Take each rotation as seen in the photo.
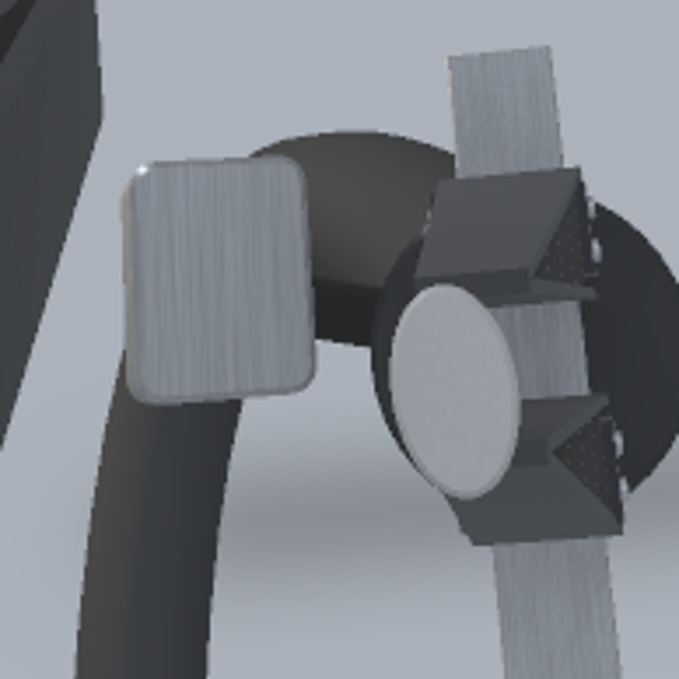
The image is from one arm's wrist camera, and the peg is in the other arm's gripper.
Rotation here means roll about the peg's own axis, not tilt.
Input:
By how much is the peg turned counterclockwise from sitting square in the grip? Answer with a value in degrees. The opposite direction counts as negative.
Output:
4
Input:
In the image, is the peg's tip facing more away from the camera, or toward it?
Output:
toward
